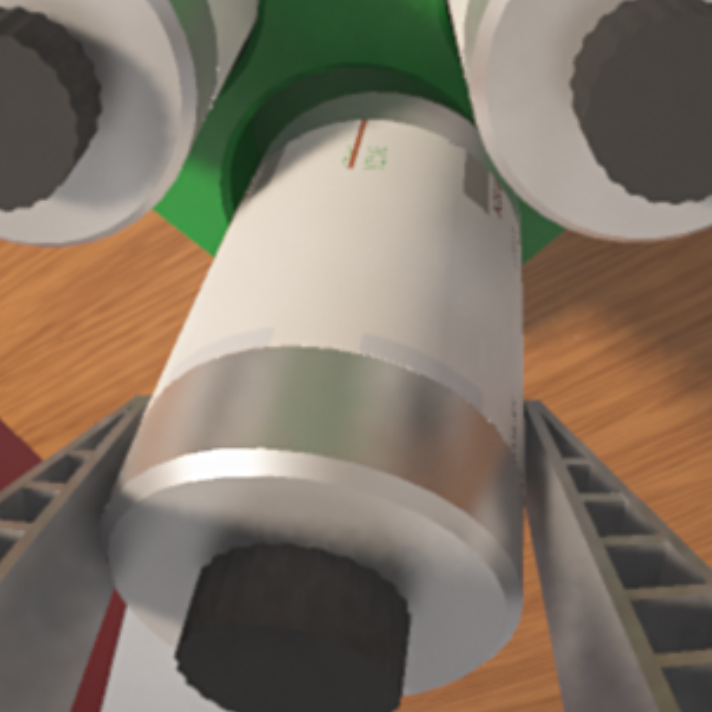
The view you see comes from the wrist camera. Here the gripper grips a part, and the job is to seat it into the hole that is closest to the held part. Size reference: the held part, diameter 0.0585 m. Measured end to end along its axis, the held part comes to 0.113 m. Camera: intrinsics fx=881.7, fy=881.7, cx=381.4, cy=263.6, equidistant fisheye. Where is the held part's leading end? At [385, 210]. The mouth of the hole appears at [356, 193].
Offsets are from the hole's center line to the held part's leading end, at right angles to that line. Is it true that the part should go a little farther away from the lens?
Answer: Yes
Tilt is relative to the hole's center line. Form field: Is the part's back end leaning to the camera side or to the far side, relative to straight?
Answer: The back end leans 3.3° to the far side.
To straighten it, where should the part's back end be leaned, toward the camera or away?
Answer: It should be leaned toward the camera.
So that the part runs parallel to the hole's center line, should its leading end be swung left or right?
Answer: Left
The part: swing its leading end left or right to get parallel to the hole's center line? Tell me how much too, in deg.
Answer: 5.7° left
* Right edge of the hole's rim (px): [485, 200]
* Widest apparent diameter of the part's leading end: 245 px
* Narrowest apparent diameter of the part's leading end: 208 px
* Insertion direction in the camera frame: [0.01, -0.53, 0.85]
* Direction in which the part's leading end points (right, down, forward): [0.11, -0.57, 0.81]
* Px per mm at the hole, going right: 4.3
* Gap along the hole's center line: 12 mm
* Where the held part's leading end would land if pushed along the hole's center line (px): [386, 186]
